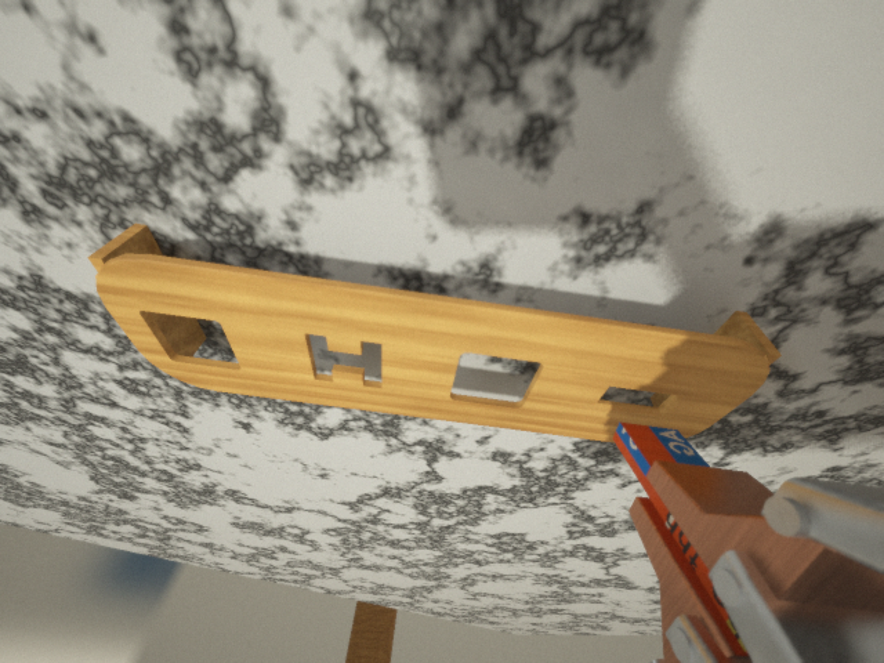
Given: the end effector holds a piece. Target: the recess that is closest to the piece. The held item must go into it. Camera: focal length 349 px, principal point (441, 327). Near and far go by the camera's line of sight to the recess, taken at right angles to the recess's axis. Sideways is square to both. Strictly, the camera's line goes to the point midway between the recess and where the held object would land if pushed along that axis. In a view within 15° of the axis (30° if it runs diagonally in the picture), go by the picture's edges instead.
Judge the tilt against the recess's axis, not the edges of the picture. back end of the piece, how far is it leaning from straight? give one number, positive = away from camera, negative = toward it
-17°
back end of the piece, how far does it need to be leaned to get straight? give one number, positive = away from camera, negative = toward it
+17°
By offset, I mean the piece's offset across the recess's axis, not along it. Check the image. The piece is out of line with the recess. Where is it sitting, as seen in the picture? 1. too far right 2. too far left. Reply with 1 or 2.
2
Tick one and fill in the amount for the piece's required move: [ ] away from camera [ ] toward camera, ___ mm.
Toward camera, 3 mm
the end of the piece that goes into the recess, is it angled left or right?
left
